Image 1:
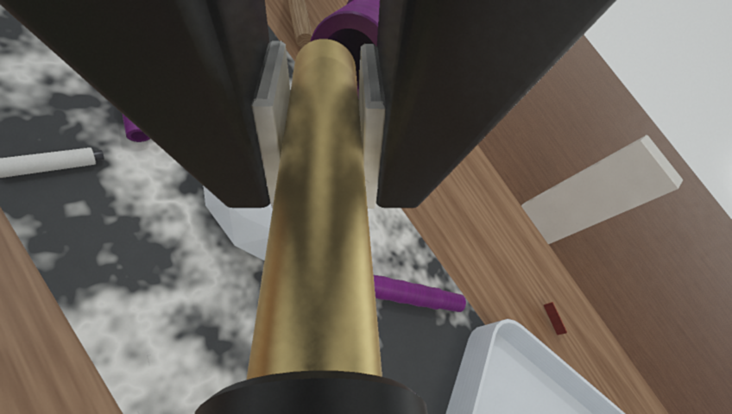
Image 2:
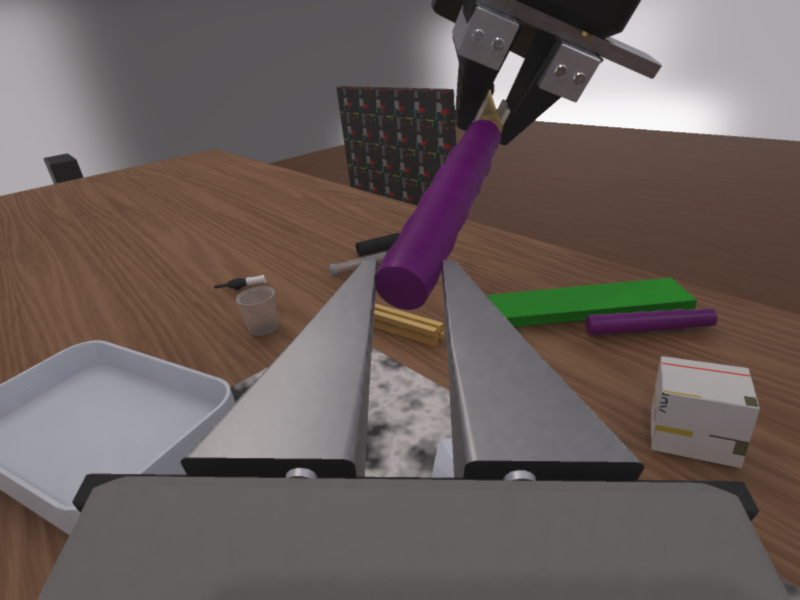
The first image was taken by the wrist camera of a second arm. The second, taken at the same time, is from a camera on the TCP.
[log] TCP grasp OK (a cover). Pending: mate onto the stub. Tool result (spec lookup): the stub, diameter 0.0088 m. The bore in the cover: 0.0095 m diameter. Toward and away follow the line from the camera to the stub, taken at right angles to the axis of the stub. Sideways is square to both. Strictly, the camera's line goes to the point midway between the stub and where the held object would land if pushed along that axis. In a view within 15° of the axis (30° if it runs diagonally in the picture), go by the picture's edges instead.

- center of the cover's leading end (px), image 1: (350, 60)
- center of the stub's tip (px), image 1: (325, 69)
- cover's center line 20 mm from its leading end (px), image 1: (377, 31)
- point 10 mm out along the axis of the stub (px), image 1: (326, 40)
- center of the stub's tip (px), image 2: (491, 129)
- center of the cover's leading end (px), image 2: (483, 136)
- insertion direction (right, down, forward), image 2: [0.02, -0.66, 0.75]
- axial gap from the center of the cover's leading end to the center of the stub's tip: 6.8 mm
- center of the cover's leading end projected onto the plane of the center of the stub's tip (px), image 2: (481, 129)
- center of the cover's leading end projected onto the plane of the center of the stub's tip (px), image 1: (351, 80)

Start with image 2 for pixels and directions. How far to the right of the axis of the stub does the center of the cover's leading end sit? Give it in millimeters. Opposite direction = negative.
-4.0

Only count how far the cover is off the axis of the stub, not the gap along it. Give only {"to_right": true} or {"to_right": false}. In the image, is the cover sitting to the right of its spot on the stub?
{"to_right": false}

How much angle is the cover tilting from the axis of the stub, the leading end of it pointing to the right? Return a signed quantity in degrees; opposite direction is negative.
19

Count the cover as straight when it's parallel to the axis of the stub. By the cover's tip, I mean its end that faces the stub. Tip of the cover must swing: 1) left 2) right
1

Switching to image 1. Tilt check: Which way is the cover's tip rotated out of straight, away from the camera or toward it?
The tip is rotated 9° toward the camera.

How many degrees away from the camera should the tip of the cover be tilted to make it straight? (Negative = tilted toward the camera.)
9°
